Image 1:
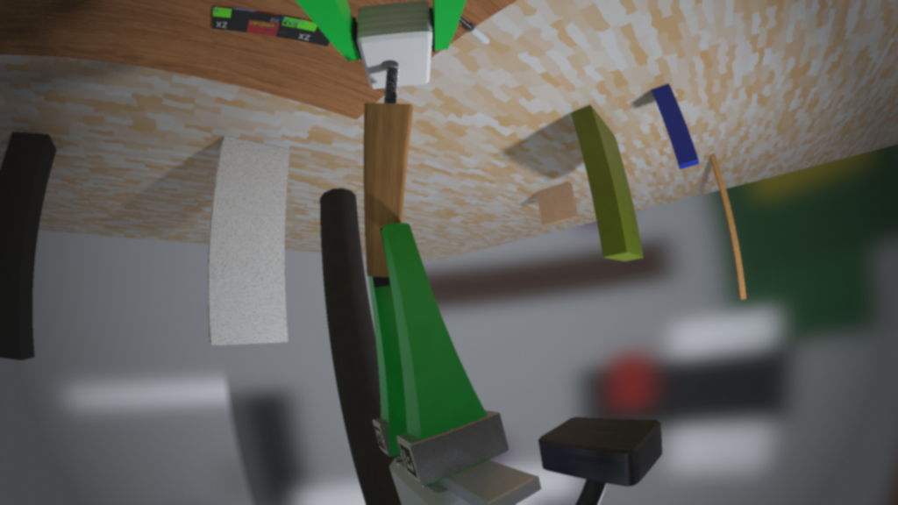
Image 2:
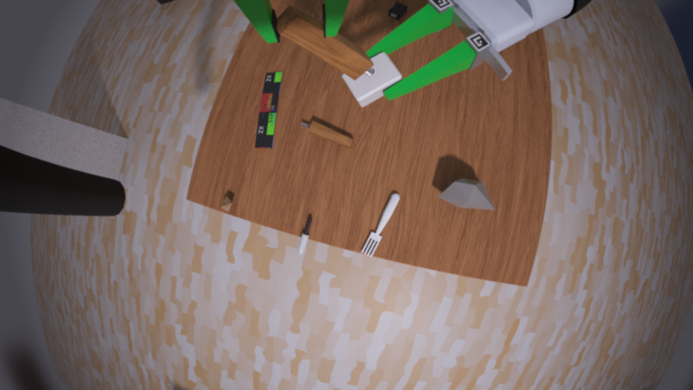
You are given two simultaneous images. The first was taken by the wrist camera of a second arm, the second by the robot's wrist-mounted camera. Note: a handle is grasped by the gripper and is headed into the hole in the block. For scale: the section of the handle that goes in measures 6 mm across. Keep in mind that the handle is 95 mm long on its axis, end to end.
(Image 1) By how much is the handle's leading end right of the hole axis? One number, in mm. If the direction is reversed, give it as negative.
1.8
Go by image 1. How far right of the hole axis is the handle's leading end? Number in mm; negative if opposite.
1.8
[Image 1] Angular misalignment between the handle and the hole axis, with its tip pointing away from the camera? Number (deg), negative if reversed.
-19
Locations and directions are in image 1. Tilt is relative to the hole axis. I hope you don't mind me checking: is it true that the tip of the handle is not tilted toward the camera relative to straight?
No
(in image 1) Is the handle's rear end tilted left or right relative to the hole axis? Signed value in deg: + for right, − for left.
-8
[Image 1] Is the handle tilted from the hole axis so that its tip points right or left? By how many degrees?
right, 8°
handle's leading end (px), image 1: [393, 67]
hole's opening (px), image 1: [389, 65]
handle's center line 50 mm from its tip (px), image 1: [385, 177]
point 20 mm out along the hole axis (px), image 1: [391, 103]
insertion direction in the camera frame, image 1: [-0.10, -0.99, 0.00]
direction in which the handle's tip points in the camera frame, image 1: [0.07, -0.95, -0.30]
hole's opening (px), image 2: [369, 70]
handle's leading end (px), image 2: [369, 72]
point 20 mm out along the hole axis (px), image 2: [365, 59]
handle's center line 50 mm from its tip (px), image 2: [333, 48]
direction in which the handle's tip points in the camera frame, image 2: [0.55, -0.06, 0.83]
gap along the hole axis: 1.1 mm
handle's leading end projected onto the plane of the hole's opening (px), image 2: [369, 72]
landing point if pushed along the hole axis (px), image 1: [393, 65]
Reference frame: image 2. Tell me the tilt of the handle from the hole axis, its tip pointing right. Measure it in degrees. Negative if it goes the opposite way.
20
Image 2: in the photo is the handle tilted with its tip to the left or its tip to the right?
right
